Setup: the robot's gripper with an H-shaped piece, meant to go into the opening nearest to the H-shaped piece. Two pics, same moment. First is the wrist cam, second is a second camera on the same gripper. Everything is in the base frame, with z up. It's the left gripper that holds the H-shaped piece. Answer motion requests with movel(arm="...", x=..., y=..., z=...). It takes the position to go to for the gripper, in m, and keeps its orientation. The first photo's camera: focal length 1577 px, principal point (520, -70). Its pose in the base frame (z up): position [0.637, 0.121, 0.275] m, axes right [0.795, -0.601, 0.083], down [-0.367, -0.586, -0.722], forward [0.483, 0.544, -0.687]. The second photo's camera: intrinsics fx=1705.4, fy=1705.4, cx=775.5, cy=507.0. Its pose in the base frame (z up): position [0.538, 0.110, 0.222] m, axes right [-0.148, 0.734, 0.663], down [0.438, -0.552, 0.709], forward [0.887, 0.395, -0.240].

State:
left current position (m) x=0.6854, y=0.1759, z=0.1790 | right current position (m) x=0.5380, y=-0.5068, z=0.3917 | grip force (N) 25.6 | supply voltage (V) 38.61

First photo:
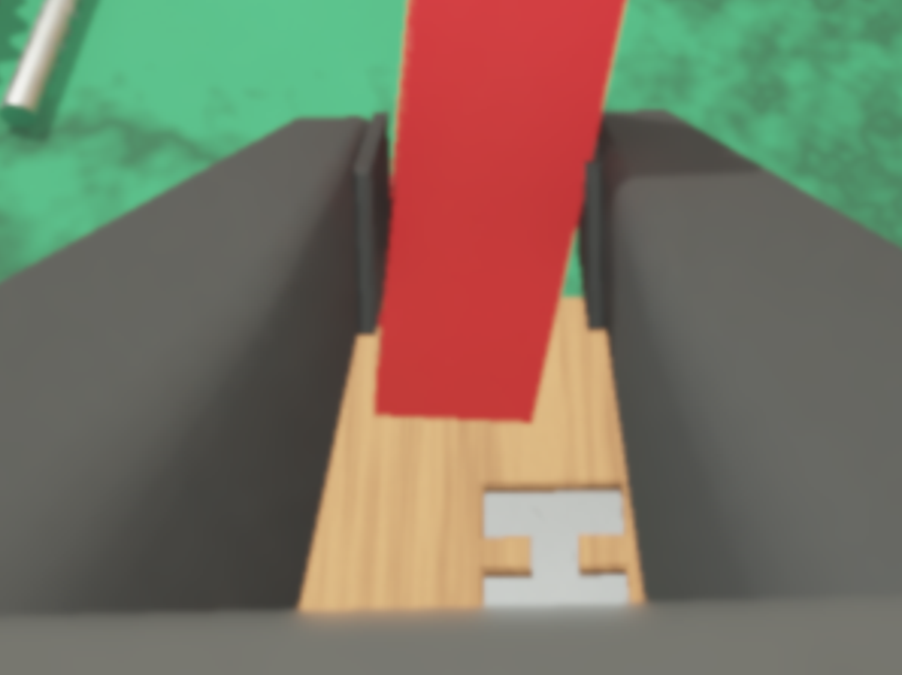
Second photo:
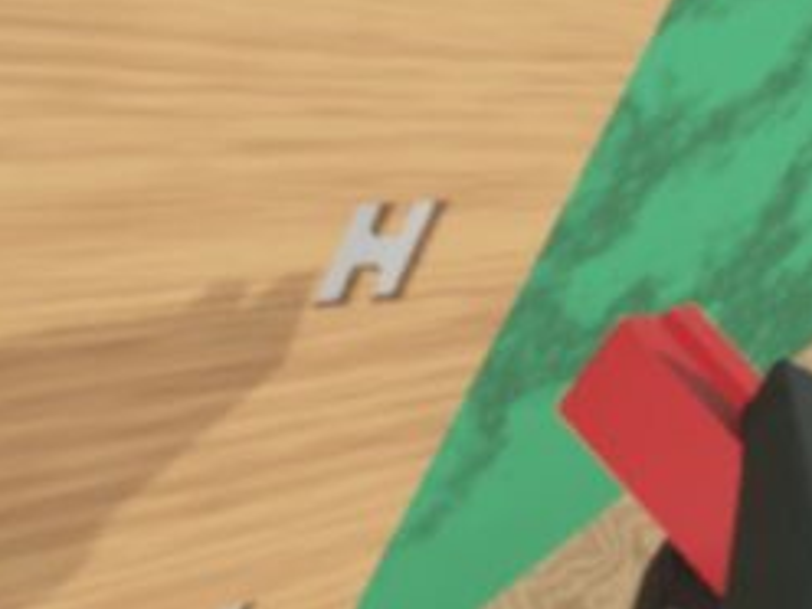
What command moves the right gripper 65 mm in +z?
movel(arm="right", x=0.5380, y=-0.5068, z=0.4567)
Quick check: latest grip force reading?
25.6 N
